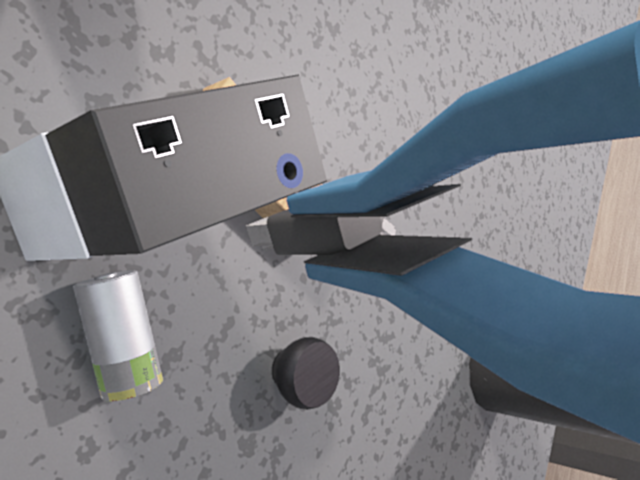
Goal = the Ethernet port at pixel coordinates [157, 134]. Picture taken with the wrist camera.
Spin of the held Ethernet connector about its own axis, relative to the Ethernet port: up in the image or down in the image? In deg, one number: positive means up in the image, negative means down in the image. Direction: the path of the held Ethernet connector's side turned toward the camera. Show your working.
Across its tip, its midline runs from [259, 216] to [267, 243]
Matched to the Ethernet port, that would run from [259, 216] to [267, 243]
So it's rolled about 0°
Answer: 0

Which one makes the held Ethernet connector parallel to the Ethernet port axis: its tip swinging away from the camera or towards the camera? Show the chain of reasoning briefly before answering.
If it were straight, the held Ethernet connector would be seen about 39° from end-on
It's seen about 35° from end-on
Its rear end leans 39 - 35 = 4° towards the camera, so its tip points away from the camera
Answer: towards

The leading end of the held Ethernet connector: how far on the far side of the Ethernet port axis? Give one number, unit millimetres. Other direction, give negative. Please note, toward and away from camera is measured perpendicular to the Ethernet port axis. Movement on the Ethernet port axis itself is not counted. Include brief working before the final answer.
Tip at [263, 230], Ethernet port at [157, 134]
Gap along the axis ≈ 5.7 mm
Pushed straight in, it lands at [252, 231]
Its miss has a component of 70.2 px away from the camera
Scale that way ≈ 2.82 px/mm
Offset = 70.2 / 2.82 = 24.9 mm
Answer: 24.9

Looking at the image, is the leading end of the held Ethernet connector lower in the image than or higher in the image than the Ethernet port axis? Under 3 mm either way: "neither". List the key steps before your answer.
Tip at [263, 230], Ethernet port at [157, 134]
Gap along the axis ≈ 5.7 mm
Pushed straight in, it lands at [252, 231]
Its miss has a component of 113.1 px down in the image
Scale that way ≈ 3.36 px/mm
Offset = 113.1 / 3.36 = 33.7 mm
Answer: lower

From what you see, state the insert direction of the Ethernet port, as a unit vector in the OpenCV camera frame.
[-0.70, 0.04, 0.71]

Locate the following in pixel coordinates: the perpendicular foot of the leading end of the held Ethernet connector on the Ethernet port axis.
[168, 130]
